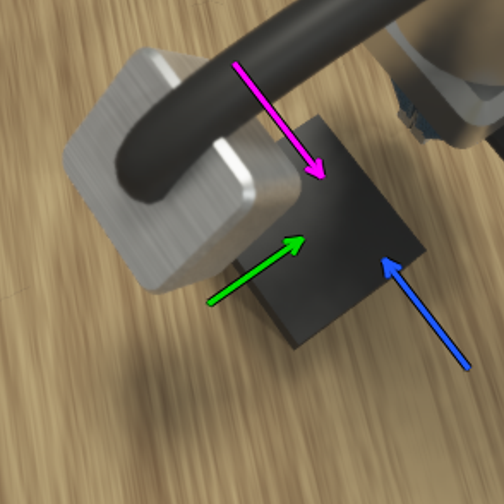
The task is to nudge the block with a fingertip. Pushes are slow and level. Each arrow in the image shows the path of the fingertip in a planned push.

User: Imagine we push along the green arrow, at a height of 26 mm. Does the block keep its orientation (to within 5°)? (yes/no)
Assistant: yes
